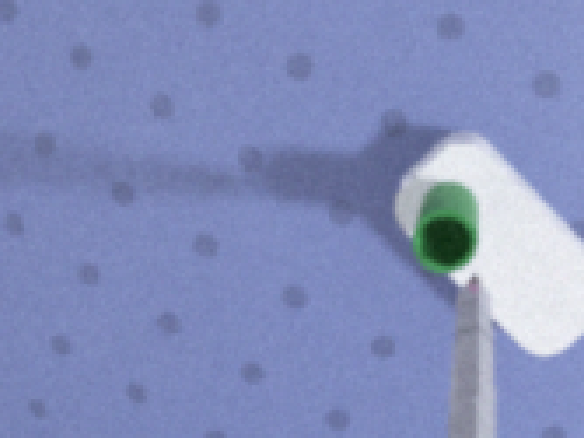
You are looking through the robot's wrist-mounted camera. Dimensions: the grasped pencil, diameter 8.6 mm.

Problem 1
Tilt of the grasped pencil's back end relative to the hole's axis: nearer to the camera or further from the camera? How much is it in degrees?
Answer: 0°

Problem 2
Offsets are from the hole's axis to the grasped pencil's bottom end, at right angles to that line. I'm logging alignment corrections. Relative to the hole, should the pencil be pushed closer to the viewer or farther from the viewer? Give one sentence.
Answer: It should be pushed closer to the viewer.

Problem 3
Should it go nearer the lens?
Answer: Yes

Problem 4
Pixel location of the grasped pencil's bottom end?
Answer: [474, 273]

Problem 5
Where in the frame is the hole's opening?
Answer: [445, 242]

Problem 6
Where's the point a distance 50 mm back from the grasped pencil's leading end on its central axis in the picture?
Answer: [472, 358]

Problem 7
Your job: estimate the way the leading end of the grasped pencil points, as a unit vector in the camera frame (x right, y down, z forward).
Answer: [0.01, -0.23, 0.97]

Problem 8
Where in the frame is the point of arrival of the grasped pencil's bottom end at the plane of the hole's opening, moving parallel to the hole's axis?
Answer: [474, 261]
